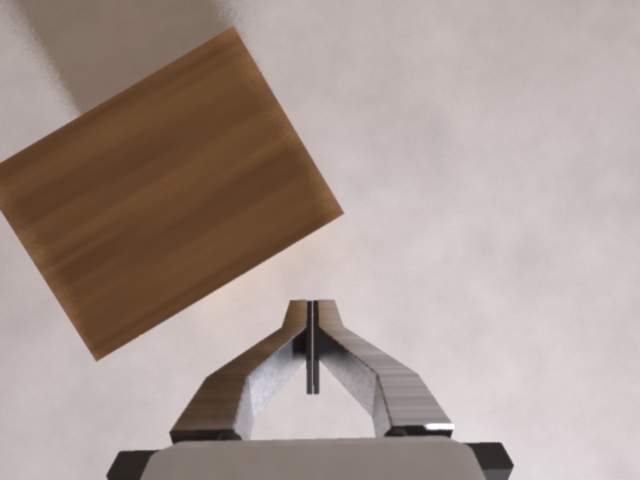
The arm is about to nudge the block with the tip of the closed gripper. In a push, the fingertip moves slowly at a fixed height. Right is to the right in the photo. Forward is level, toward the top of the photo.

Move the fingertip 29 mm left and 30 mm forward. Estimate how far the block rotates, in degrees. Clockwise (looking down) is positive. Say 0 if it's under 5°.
0

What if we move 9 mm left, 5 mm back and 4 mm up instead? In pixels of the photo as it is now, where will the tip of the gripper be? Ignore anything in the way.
(287, 330)

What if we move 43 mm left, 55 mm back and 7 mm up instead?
(197, 467)
